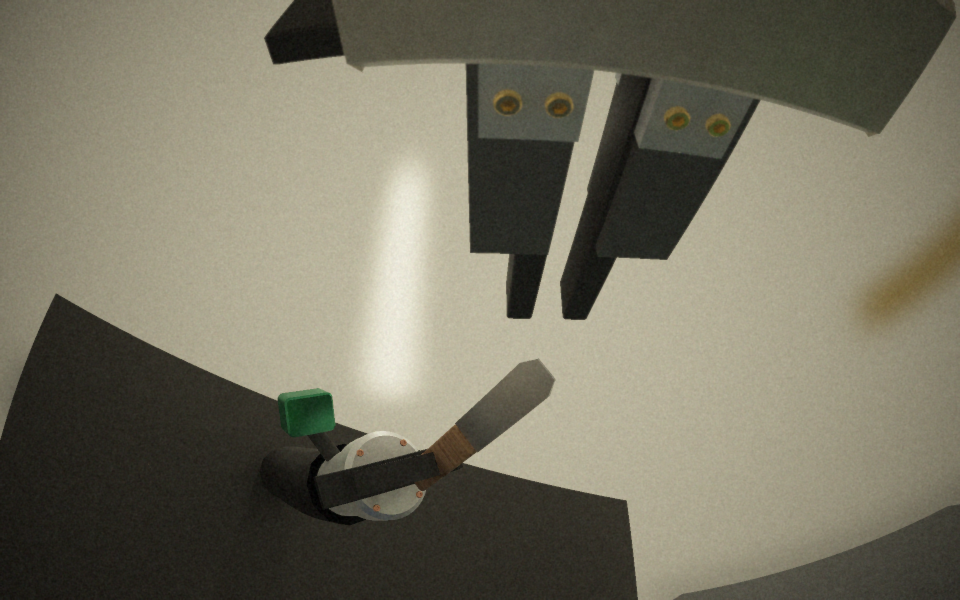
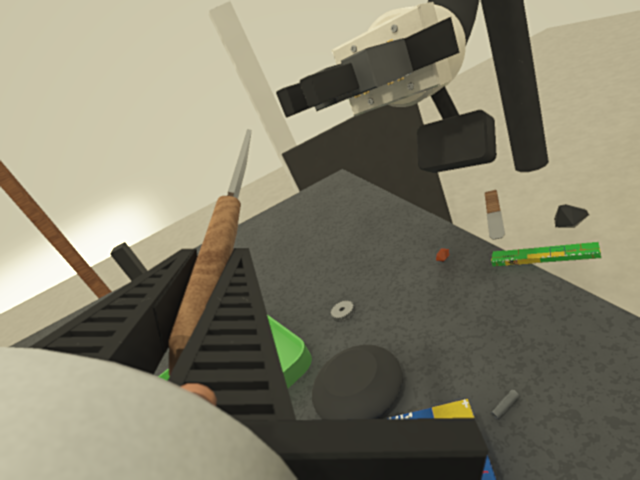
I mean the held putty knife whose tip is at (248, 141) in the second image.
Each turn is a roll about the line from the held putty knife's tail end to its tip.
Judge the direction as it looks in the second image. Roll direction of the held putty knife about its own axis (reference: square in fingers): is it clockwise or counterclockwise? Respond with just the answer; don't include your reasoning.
Clockwise
